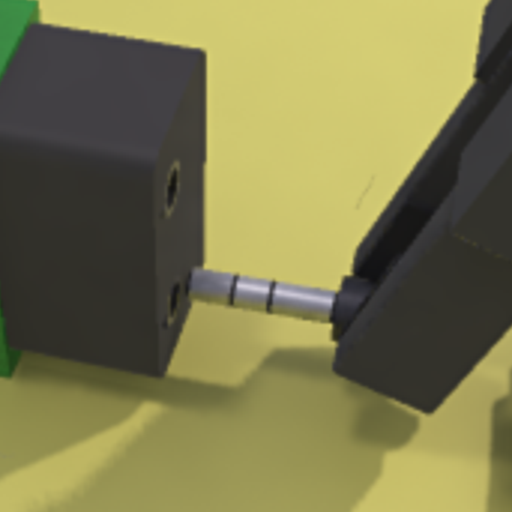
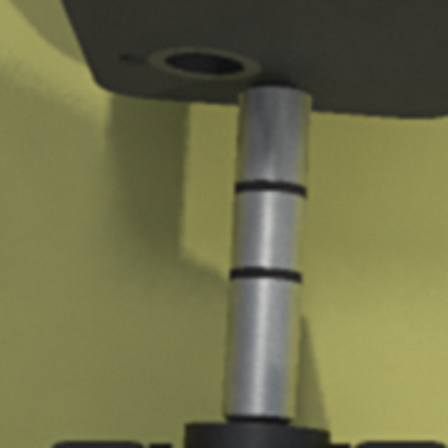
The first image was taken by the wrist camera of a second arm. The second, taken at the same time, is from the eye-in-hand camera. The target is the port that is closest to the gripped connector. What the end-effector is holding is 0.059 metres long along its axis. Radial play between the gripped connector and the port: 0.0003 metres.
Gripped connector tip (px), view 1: (188, 283)
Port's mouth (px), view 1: (173, 299)
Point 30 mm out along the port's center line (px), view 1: (324, 329)
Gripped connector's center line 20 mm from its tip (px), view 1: (287, 299)
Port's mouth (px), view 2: (204, 63)
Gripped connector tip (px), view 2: (276, 86)
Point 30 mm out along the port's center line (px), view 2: (174, 407)
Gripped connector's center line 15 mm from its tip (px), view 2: (267, 255)
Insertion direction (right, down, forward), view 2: [0.08, -0.99, 0.09]
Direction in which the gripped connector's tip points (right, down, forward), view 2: [0.05, -0.99, 0.09]
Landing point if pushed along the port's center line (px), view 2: (277, 73)
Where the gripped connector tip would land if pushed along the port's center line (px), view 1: (182, 282)

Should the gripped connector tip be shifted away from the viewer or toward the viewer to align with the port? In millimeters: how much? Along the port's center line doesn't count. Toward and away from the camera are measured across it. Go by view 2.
Toward, 1.0 mm

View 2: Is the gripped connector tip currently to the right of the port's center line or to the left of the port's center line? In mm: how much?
Right, 6.4 mm

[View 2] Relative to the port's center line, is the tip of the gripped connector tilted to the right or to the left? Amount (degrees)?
Left, 2°

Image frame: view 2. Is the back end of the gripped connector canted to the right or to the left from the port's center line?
Right

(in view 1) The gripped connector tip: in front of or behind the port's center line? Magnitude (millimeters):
Behind, 5.3 mm

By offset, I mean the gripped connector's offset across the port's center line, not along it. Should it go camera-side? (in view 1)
Yes.
